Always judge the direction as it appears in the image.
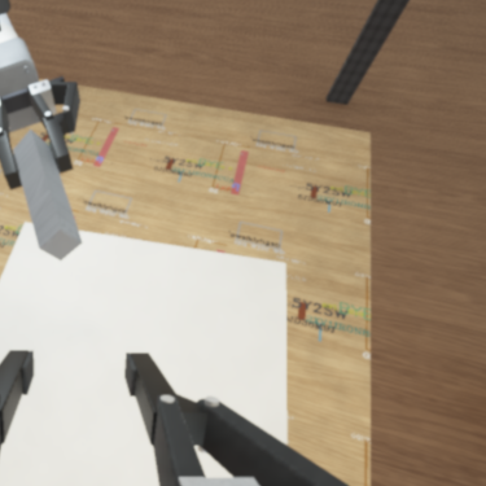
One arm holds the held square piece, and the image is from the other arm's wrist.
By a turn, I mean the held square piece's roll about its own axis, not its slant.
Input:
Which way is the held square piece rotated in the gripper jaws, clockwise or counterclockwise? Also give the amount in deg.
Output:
31 degrees counterclockwise
